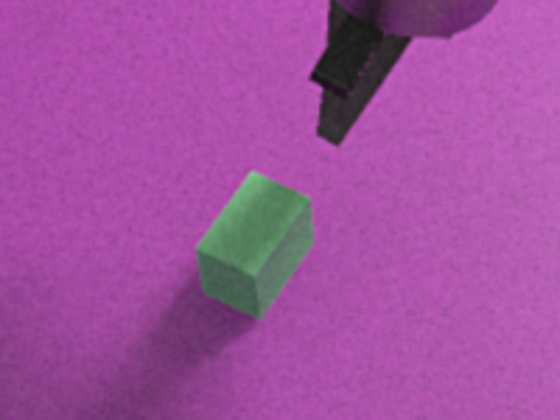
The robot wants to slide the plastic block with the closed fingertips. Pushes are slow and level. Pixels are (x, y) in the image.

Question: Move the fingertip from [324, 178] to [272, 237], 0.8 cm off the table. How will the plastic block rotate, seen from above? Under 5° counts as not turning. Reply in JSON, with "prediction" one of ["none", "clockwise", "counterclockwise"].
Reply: {"prediction": "none"}
